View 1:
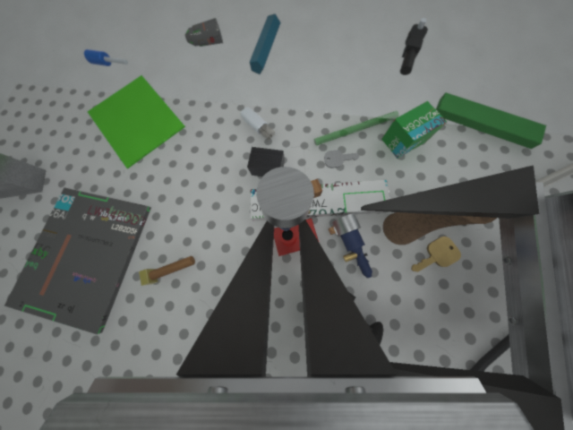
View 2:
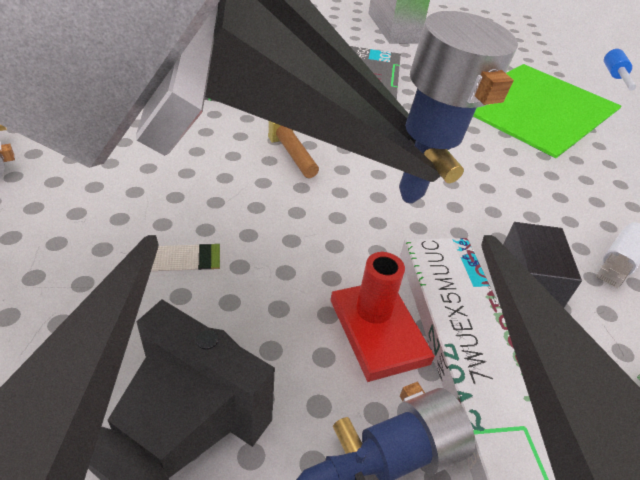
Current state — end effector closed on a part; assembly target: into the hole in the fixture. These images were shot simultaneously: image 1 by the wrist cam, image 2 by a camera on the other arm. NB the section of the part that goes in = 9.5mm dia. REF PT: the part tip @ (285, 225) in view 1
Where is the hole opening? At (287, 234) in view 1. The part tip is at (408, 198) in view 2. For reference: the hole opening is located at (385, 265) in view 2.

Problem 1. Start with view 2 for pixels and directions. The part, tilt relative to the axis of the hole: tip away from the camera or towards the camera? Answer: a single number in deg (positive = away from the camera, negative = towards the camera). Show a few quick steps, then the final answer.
Tip at (408, 198)
50 mm back along its center line: (458, 67)
If it were straight, that would be at (445, 61)
The difference has a component of 2.6 px towards the camera
At about 1.48 px/mm, that's 2.6 / 1.48 = 1.8 mm
Its rear end leans asin(1.8 / 50) = 2° that way, so its tip points away from the camera
Answer: 2
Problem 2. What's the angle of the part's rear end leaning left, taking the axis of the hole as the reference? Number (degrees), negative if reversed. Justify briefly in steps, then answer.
Tip at (408, 198)
50 mm back along its center line: (458, 67)
If it were straight, that would be at (445, 61)
The difference has a component of 13.4 px right
At about 3.63 px/mm, that's 13.4 / 3.63 = 3.7 mm
Its rear end leans asin(3.7 / 50) = 4° that way, so its tip points left
Answer: -4
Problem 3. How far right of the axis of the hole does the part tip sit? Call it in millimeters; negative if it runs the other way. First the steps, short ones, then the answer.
Tip at (408, 198), hole at (385, 265)
Gap along the axis ≈ 34.8 mm
Pushed straight in, it lands at (390, 266)
Its miss has a component of 4.8 px right
Scale that way ≈ 2.55 px/mm
Offset = 4.8 / 2.55 = 1.9 mm
Answer: 1.9
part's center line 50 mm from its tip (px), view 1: (285, 200)
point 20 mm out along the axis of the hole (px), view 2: (395, 228)
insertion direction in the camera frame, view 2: [-0.09, 0.72, 0.69]
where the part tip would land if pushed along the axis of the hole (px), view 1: (288, 232)
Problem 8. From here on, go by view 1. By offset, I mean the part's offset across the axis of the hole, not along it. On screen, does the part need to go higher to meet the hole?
No
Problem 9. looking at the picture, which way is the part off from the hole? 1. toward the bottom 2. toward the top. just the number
2
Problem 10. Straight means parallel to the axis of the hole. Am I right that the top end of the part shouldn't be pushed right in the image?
Yes
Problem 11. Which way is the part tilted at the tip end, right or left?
Left
